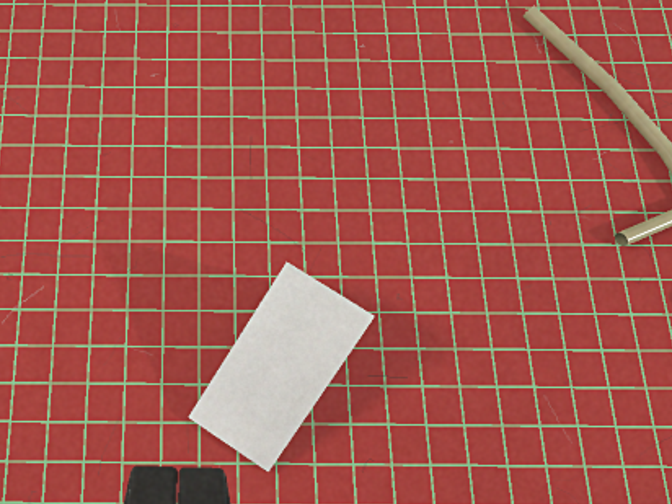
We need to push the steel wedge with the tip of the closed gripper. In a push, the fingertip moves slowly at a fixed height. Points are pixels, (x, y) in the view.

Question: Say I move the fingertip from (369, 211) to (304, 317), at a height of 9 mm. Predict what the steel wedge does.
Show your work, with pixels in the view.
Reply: In the view, it goes mostly down.
The center of mass is at (286, 350).
The push's line passes through the center of mass.
Pushing down, through the center of mass, slides it with almost no turn.
Answer: It slides along with almost no turn.
